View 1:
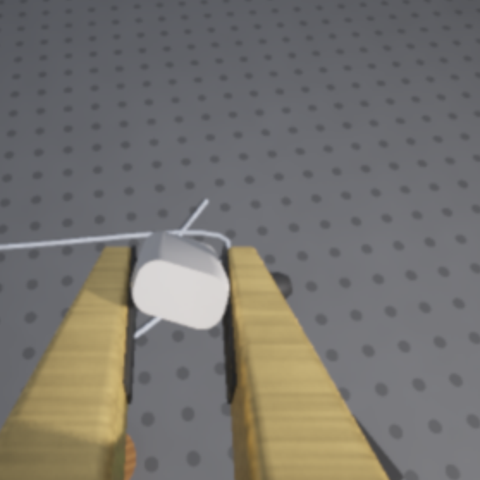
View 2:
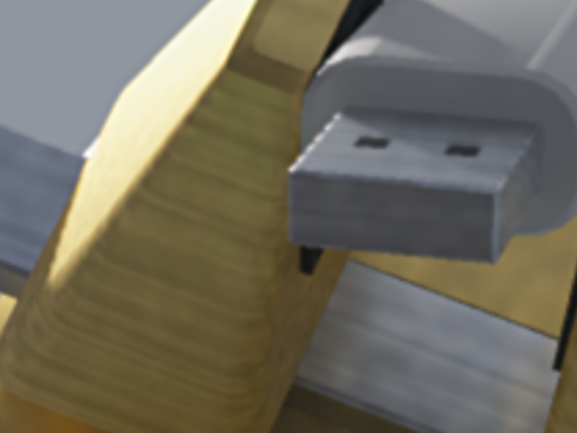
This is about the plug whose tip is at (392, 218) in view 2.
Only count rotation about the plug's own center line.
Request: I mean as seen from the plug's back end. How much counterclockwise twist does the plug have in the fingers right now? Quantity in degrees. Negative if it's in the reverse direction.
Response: -17
